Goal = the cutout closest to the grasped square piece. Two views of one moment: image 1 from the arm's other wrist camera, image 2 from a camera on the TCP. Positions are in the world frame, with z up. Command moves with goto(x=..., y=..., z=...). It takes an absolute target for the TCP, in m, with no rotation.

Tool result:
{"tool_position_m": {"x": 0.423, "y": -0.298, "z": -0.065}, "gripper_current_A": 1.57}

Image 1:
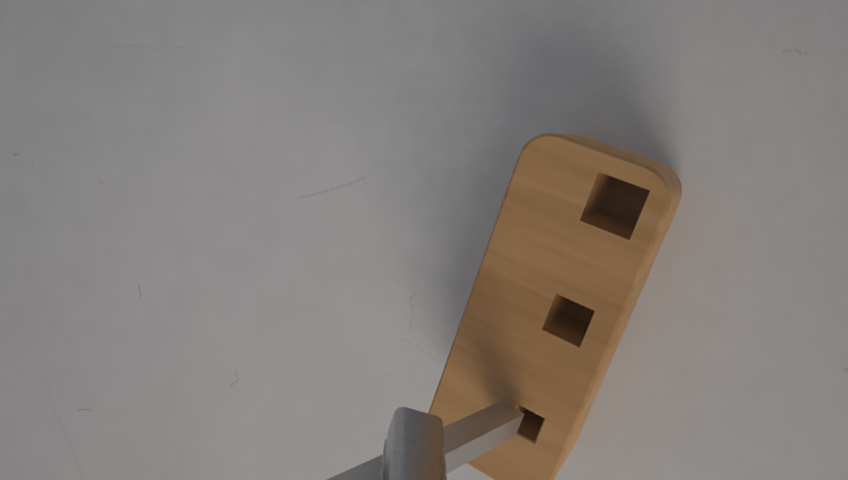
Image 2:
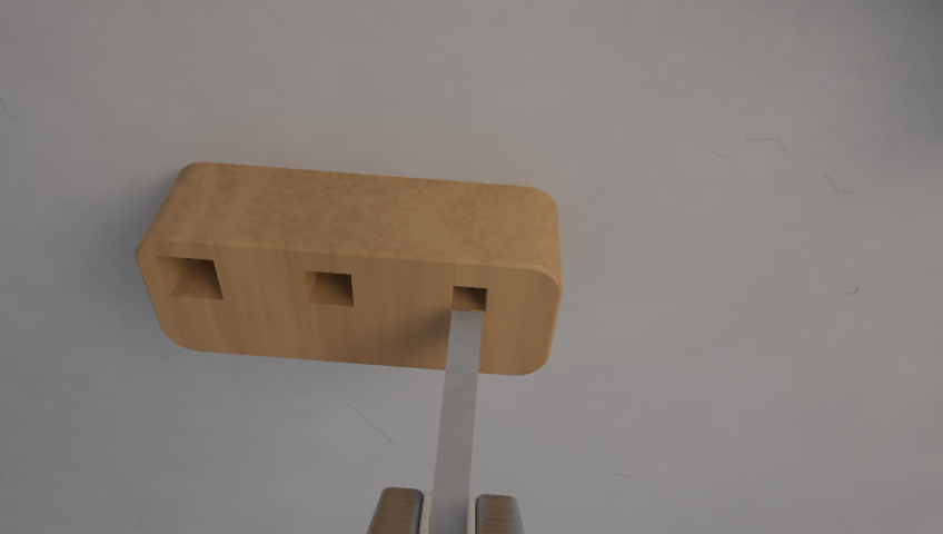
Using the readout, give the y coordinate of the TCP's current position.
-0.298 m
